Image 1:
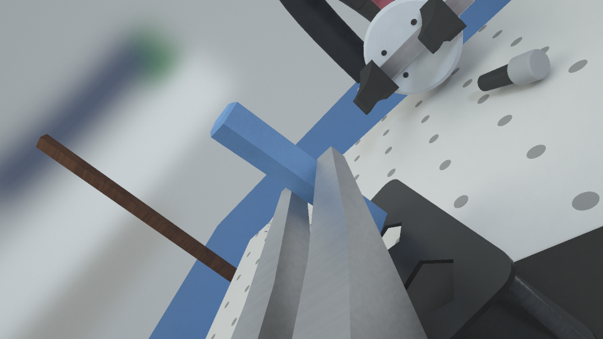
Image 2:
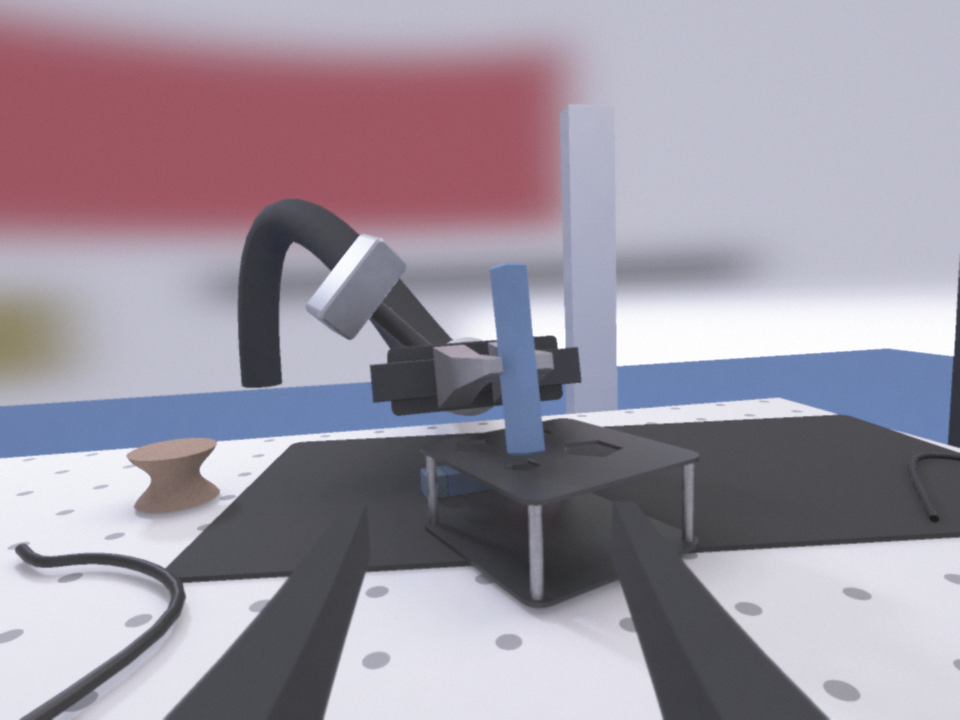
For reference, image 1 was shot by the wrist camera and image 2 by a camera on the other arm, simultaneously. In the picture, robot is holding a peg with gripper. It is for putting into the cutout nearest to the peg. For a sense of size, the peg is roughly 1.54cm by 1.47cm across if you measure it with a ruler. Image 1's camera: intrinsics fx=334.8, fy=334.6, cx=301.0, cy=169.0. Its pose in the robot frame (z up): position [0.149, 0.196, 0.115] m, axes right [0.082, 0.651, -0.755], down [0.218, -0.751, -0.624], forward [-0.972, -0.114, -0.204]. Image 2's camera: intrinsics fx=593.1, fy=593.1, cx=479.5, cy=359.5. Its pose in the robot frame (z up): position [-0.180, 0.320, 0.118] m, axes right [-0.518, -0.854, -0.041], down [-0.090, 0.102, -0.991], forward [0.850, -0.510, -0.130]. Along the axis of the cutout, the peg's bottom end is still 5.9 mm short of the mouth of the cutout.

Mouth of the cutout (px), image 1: (387, 237)
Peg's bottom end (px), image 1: (374, 224)
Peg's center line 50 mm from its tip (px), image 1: (285, 161)
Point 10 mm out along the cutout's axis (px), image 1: (370, 223)
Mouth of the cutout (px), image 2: (521, 464)
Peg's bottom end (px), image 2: (526, 453)
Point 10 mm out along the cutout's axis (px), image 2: (520, 441)
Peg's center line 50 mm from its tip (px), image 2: (515, 333)
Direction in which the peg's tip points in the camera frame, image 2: [0.10, 0.99, -0.05]
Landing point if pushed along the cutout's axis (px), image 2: (527, 467)
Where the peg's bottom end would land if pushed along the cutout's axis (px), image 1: (384, 232)

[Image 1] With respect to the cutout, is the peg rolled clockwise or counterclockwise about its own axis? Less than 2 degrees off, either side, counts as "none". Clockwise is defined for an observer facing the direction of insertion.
Clockwise

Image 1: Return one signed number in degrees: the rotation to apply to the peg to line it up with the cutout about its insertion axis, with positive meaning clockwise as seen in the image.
-21

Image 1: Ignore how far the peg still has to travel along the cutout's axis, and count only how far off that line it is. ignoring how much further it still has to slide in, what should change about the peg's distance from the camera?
make it closer

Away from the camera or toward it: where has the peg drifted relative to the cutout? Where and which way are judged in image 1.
Away from it

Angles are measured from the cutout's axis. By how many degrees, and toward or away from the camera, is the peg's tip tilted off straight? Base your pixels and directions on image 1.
10 degrees, away from the camera.

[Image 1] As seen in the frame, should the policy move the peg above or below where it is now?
Below

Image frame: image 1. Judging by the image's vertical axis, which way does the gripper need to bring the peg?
Down

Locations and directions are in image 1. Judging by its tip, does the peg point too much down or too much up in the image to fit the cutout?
up
